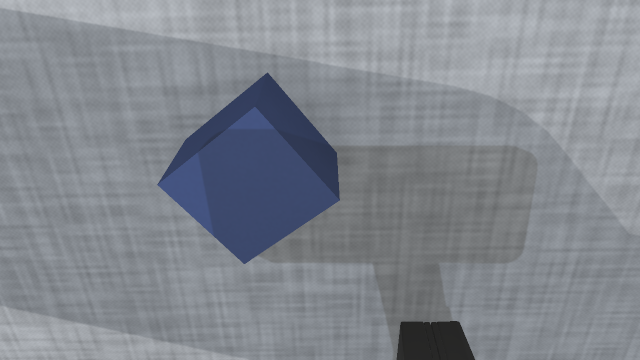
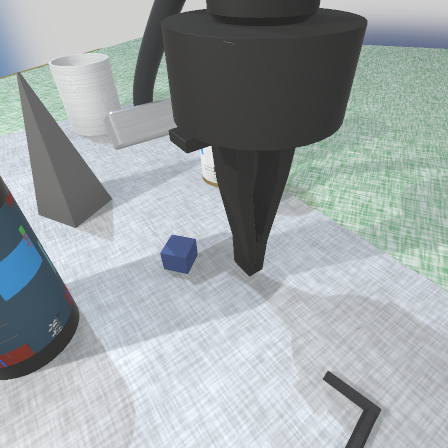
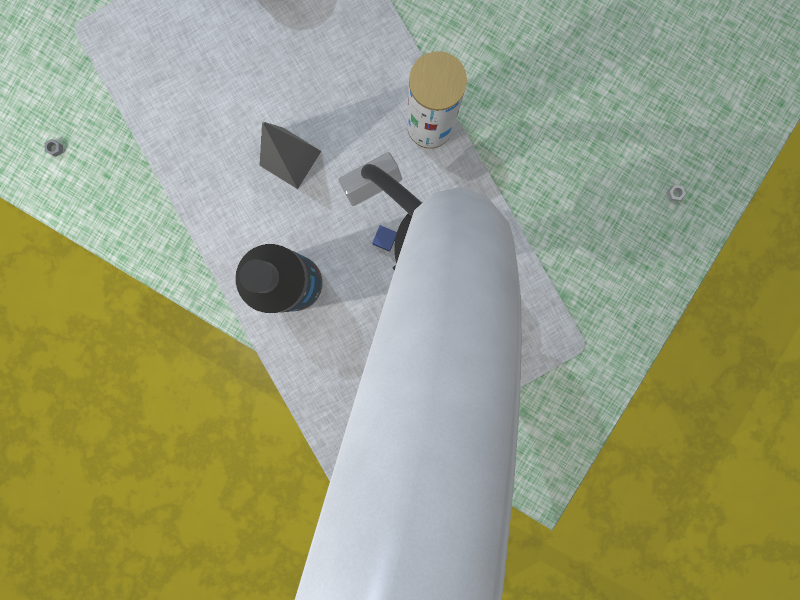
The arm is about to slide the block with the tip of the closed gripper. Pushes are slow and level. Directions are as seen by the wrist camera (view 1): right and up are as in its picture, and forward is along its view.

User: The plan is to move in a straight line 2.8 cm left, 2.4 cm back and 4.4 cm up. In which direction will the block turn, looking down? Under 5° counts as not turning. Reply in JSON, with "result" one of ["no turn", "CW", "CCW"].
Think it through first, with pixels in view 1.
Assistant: The push goes from [425, 352] to [294, 148].
In view 1, it goes mostly up.
The center of mass is at [256, 167]. Projected to the push's height, it's at [253, 175].
The push's line passes right of the center of mass.
Pushing up, right of the center of mass, turns it counterclockwise.
Answer: {"result": "CCW"}
